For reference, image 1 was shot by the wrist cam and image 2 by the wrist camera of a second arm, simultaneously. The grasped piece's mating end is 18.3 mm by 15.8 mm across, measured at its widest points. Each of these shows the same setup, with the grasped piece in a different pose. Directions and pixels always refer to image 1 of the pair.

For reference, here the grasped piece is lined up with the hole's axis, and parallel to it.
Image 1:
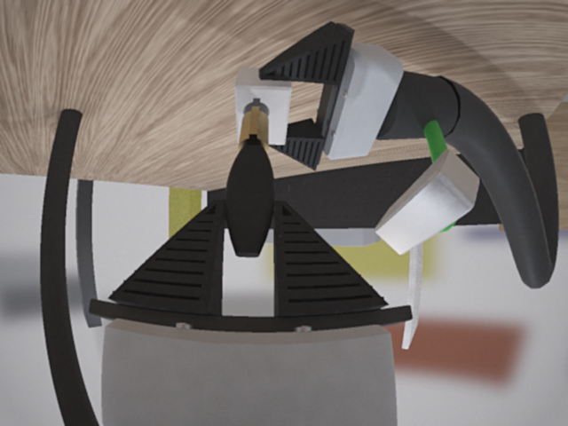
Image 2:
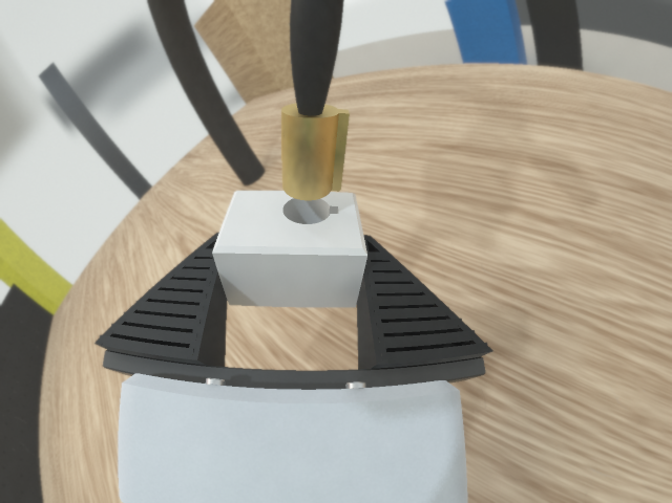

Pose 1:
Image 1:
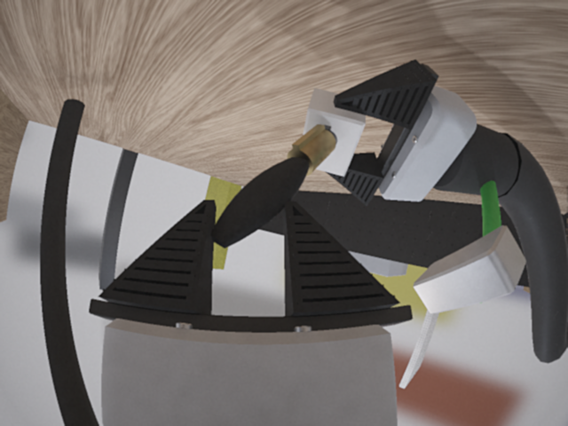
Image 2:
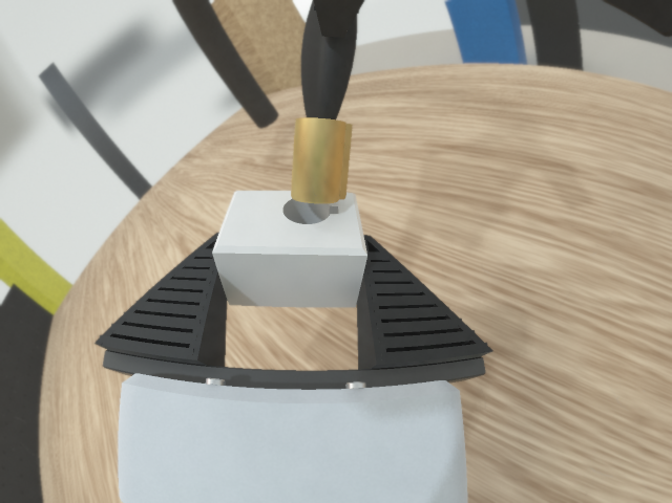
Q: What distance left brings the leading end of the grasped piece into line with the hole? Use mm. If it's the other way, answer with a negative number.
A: 0.2
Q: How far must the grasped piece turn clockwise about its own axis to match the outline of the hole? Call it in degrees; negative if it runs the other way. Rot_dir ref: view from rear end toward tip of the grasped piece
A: 25
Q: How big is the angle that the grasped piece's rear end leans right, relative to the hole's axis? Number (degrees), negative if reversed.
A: -23
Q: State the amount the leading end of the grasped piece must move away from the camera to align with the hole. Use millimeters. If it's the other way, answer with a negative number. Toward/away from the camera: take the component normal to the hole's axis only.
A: 2.6
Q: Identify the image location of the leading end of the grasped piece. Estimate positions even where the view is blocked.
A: (324, 140)
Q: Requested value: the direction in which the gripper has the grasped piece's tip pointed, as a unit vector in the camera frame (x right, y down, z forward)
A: [0.59, -0.63, 0.50]

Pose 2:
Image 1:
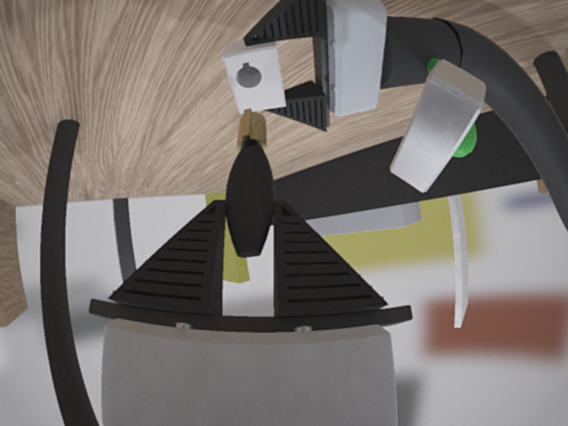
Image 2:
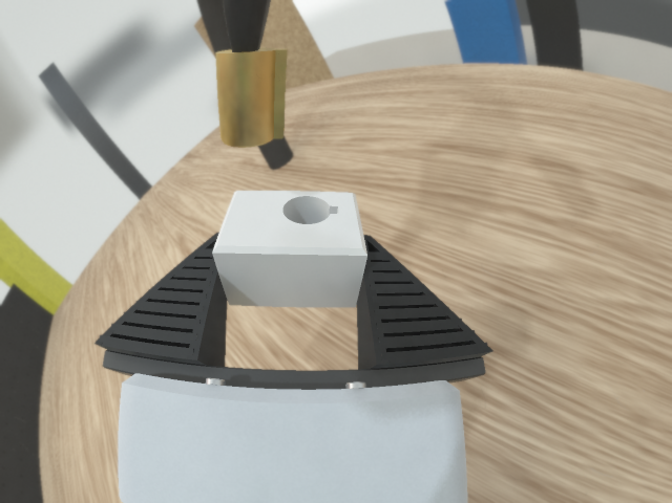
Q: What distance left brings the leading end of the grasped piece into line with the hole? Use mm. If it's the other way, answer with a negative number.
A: 4.6
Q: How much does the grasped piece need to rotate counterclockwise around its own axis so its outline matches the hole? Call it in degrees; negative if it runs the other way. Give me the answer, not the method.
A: -5
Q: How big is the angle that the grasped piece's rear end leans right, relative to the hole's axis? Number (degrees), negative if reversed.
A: 0
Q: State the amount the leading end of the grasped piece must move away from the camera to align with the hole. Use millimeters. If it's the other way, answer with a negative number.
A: -17.0
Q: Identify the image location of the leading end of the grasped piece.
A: (252, 122)
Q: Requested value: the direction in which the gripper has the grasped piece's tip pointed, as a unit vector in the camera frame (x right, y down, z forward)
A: [-0.06, -0.84, 0.54]

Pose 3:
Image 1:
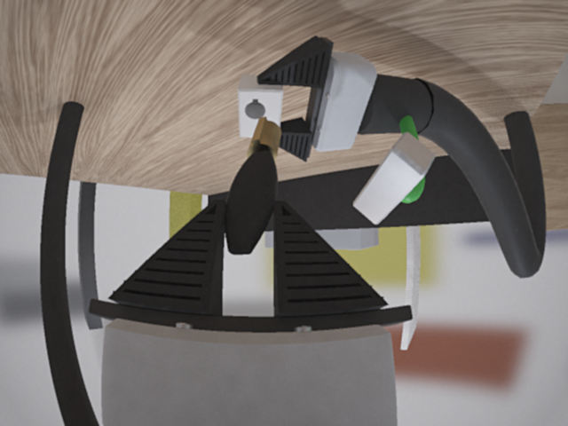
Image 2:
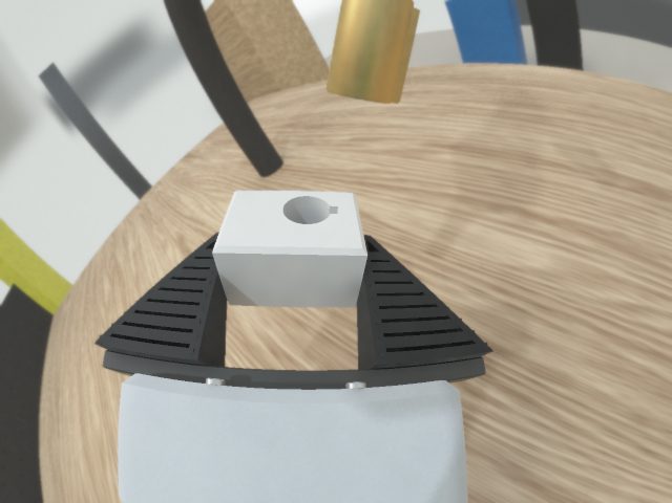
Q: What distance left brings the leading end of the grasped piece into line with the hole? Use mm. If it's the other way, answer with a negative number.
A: 9.5
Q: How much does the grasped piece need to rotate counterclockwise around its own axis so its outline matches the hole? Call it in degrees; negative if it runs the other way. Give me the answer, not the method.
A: -20
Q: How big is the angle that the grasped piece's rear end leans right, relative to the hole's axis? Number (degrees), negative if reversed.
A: -7
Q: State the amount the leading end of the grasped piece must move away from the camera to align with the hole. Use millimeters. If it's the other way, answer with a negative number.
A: 11.4
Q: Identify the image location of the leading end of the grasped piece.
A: (268, 131)
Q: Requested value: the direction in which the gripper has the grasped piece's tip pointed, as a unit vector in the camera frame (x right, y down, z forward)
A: [0.08, -0.77, 0.63]

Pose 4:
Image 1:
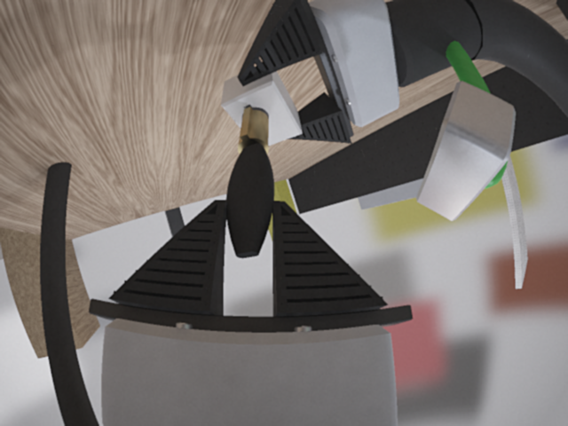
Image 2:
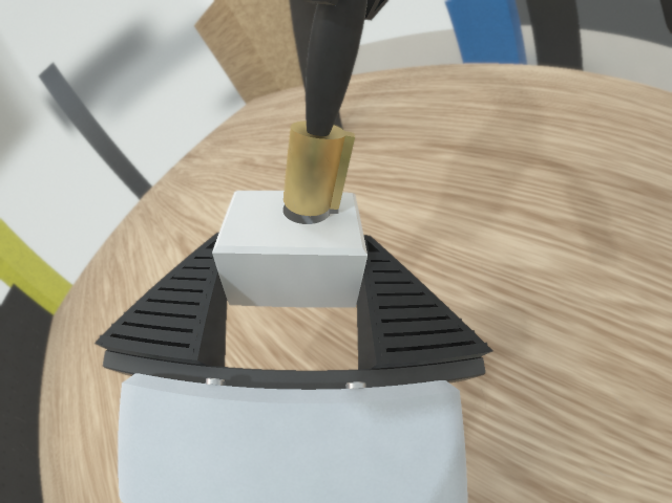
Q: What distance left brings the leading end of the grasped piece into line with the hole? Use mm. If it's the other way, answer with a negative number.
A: 0.0
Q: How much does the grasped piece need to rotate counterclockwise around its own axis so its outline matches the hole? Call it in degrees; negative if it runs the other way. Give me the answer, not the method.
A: 2
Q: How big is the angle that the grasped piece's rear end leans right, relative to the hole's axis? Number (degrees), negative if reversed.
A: -4
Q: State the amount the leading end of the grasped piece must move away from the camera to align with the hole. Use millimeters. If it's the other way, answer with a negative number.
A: 0.0
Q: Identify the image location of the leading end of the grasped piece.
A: (255, 120)
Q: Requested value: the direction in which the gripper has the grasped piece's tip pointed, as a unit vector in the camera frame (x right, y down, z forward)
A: [-0.03, -0.85, 0.53]
